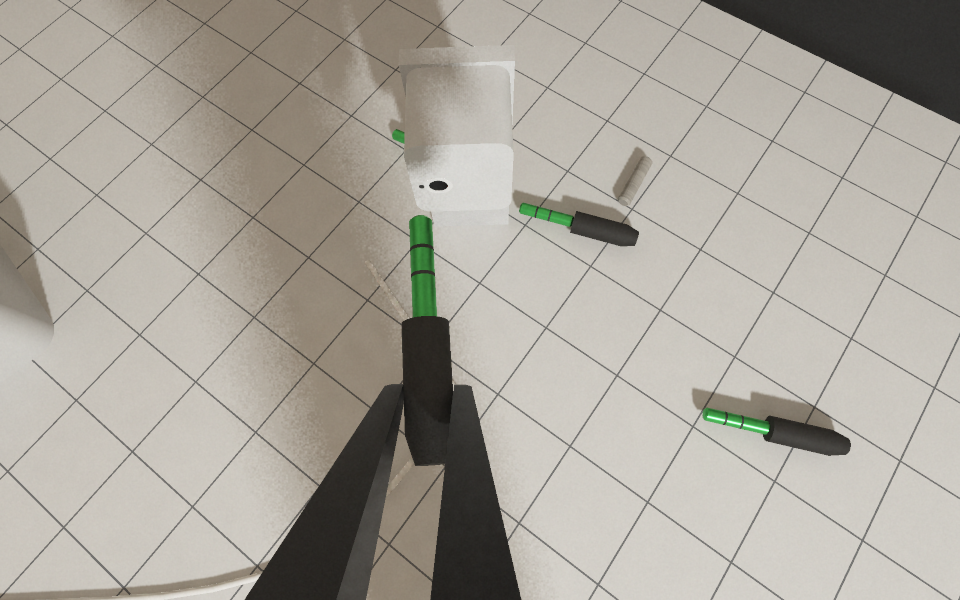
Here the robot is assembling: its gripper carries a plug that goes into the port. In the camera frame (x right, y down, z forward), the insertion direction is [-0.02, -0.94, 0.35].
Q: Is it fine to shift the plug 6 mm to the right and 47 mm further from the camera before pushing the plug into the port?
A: No. Swing the plug's rear end 3 degrees to the left, pivoting on its leading end. Then make that move, and slide it straight in.
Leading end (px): (420, 218)
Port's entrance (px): (438, 185)
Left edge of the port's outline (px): (429, 185)
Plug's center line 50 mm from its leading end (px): (428, 400)
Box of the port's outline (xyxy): [429, 180, 447, 190]
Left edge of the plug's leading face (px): (412, 218)
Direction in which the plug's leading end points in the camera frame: [-0.08, -0.94, 0.33]
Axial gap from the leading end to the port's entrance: 40 mm
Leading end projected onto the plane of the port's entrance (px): (422, 100)
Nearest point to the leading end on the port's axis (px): (437, 283)
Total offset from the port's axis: 48 mm
